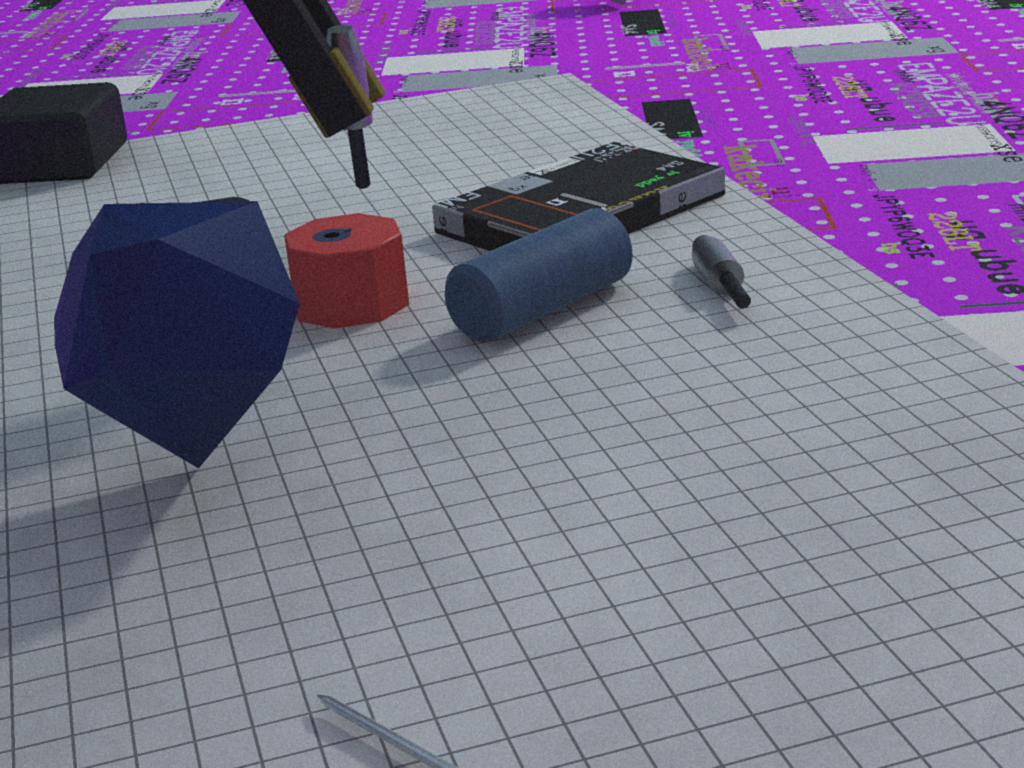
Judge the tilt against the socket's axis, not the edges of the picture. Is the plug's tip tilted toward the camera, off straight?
No.
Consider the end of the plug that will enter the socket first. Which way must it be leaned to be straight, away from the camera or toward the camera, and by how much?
Toward the camera, 6°
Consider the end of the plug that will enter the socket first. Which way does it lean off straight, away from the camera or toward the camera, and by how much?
Away from the camera, 6°
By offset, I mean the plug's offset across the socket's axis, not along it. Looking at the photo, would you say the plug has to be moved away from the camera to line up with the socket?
Yes
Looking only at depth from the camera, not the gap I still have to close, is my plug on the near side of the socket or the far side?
It's on the near side.
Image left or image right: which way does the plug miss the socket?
Image right
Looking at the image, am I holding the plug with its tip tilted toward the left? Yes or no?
No
